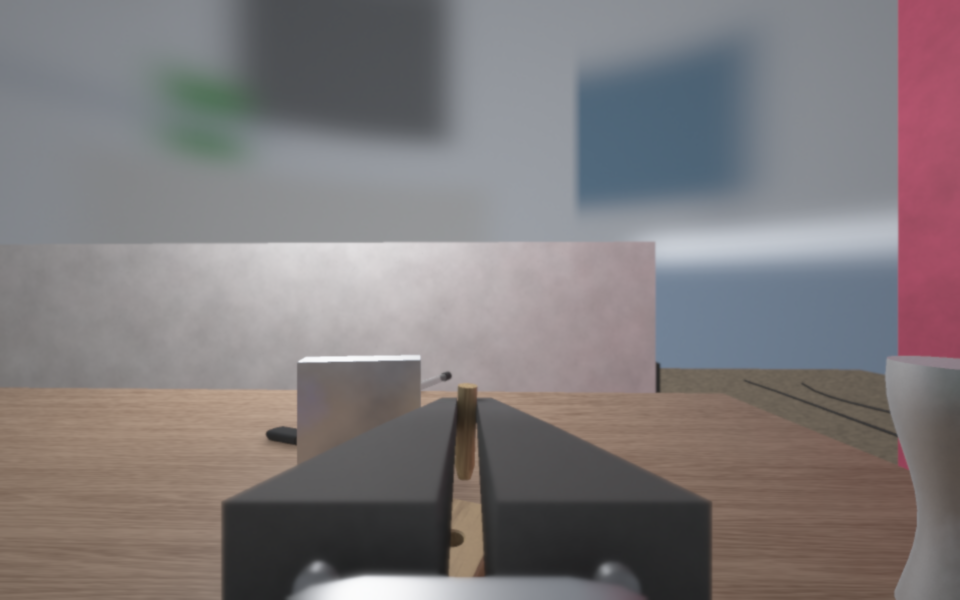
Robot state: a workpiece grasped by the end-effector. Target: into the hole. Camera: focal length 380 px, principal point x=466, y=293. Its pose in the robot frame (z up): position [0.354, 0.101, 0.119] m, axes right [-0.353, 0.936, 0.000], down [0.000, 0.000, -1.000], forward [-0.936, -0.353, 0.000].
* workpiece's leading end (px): x=464, y=477
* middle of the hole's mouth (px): x=451, y=537
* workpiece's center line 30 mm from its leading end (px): x=467, y=401
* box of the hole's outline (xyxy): [439, 530, 464, 546]
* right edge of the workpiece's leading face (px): x=471, y=477
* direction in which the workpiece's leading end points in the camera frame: [-0.04, 1.00, 0.00]
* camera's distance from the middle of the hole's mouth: 17.5 cm
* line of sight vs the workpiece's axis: 64.2°
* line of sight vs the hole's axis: 57.2°
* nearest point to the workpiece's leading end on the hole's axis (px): x=451, y=481
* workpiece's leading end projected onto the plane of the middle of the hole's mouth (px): x=464, y=533

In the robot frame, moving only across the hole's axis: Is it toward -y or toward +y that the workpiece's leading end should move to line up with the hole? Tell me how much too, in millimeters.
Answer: -y, 3.6 mm

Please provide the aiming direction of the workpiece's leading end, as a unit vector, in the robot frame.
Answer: [0.01, -0.03, -1.00]

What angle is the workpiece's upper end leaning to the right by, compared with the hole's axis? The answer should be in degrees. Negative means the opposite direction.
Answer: 2.0

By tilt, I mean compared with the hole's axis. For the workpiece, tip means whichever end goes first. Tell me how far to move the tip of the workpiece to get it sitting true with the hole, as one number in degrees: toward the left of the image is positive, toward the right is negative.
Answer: -2.0°

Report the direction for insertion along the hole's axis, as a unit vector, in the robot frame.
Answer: [0.00, 0.00, -1.00]

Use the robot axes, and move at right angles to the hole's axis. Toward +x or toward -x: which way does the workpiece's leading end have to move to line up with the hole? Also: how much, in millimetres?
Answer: +x, 4.4 mm

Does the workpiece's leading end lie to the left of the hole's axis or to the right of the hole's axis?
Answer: right

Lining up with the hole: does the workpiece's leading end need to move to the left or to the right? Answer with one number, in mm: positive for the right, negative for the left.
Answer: -5.0

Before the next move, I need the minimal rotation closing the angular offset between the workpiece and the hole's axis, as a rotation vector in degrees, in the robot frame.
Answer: [2, 1, 0]

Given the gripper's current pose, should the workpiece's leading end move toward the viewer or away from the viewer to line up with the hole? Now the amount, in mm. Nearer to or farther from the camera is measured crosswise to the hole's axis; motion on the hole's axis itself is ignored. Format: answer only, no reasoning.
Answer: toward, 2.8 mm

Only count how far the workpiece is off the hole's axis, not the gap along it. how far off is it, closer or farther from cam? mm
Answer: farther, 2.8 mm
